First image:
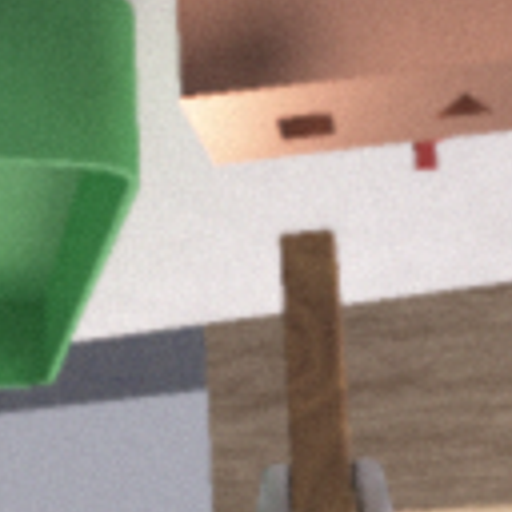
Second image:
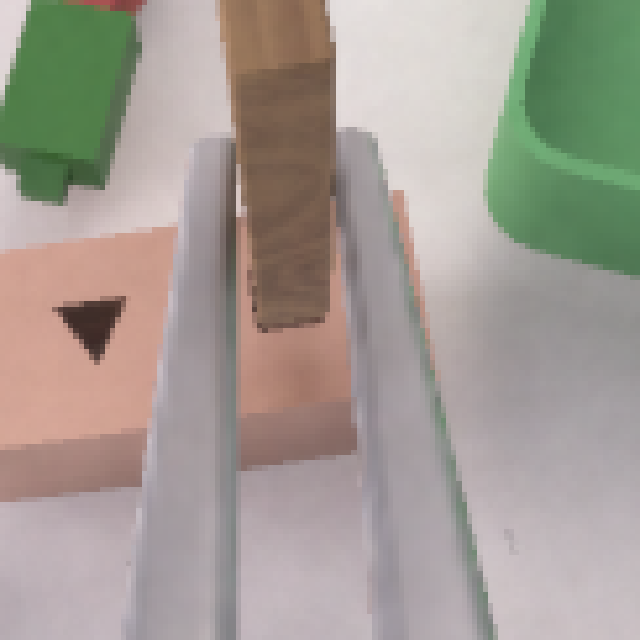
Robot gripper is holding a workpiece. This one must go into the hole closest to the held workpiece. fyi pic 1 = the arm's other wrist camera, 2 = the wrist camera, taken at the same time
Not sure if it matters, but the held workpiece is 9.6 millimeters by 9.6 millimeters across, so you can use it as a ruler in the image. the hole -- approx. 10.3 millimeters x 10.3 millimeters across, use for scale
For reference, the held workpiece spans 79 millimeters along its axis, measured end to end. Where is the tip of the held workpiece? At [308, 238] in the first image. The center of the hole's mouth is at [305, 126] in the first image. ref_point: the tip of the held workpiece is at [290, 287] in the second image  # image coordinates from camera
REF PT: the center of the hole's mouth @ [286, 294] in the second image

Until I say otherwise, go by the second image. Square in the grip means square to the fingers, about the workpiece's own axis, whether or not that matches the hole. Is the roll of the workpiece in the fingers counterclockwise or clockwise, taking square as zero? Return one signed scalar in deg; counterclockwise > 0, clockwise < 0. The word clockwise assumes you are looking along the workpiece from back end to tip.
6
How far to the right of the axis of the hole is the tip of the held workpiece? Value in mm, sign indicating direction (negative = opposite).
0.6
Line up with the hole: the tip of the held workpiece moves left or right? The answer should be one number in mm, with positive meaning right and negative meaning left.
-0.6
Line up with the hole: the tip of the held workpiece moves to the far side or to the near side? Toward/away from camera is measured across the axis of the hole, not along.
Far side
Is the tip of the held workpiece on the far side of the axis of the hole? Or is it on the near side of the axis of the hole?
Near side
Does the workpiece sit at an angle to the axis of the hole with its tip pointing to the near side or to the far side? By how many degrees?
0 deg
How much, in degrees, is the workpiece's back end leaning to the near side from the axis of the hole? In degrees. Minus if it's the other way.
0
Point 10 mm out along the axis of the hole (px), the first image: [308, 179]
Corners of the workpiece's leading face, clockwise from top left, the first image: [281, 233], [330, 228], [334, 243], [287, 247]
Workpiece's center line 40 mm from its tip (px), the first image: [321, 465]
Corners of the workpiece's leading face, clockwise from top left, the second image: [254, 261], [317, 252], [326, 313], [263, 322]
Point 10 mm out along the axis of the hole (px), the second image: [285, 273]
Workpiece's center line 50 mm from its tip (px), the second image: [282, 146]
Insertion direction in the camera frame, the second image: [0.08, 0.39, 0.92]
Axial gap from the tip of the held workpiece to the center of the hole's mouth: 23.0 mm
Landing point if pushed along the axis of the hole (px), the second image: [292, 333]
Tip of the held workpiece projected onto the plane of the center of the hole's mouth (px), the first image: [301, 113]
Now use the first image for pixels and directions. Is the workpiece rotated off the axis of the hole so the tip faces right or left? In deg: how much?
0 deg
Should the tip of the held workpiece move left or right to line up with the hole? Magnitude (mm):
Right, 0.6 mm
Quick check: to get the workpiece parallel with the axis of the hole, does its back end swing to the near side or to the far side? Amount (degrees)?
0 deg
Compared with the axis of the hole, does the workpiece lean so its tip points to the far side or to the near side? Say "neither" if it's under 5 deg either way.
neither
